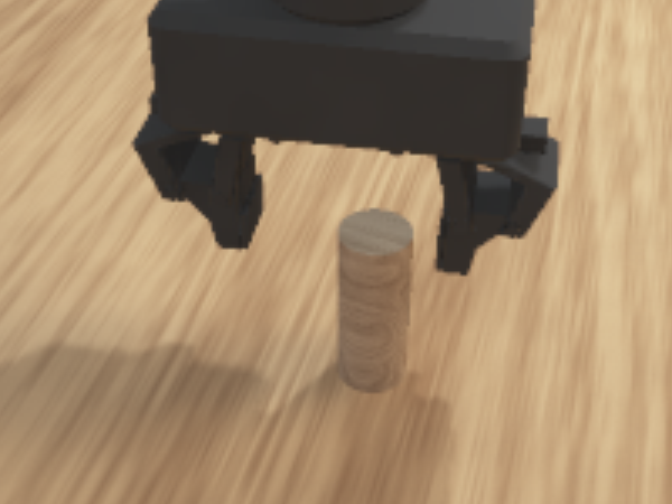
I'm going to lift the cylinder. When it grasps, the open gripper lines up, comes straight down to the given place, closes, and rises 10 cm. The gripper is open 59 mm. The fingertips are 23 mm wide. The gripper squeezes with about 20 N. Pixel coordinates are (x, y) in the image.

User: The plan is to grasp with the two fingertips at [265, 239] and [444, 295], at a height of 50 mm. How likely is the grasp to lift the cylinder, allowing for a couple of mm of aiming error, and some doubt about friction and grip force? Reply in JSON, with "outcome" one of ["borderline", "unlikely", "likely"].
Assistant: {"outcome": "likely"}
